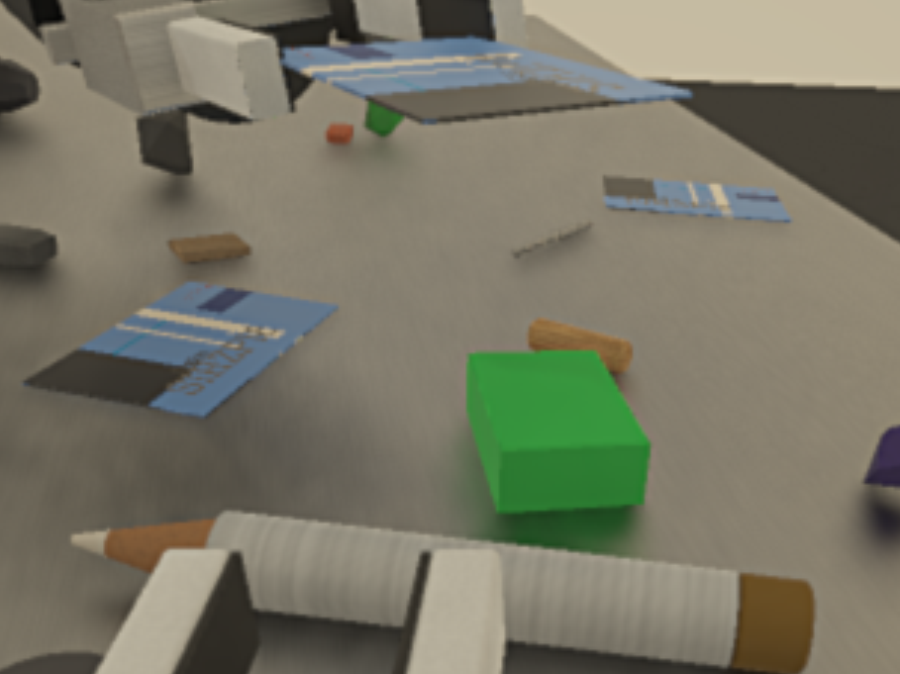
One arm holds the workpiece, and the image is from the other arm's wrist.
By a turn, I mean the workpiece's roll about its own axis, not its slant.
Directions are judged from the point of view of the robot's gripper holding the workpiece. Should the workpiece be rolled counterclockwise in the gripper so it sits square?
no
